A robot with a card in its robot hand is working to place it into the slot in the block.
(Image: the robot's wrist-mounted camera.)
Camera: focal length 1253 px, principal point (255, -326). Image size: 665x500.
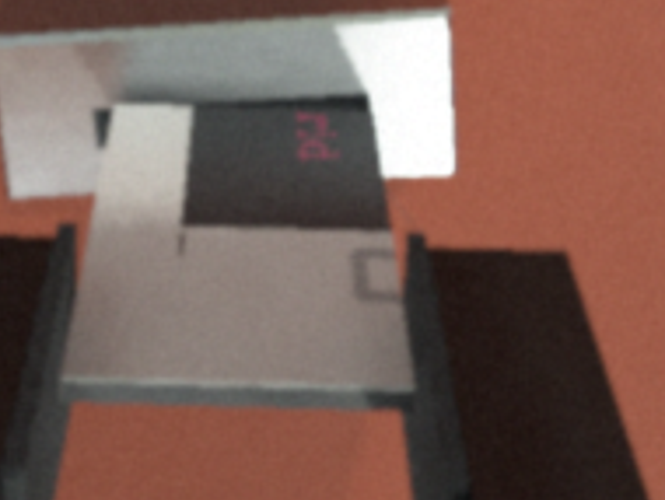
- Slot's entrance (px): (233, 120)
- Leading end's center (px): (244, 116)
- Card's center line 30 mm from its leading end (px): (237, 373)
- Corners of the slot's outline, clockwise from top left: (92, 109), (371, 92), (373, 132), (97, 148)
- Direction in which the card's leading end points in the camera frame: [0.01, -0.25, 0.97]
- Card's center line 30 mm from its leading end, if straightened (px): (235, 368)
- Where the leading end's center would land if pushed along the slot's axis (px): (244, 109)
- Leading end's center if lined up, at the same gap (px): (232, 127)

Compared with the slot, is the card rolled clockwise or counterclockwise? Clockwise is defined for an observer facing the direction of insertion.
Clockwise

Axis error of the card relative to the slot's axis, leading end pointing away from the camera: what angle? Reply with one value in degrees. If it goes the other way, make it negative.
-1
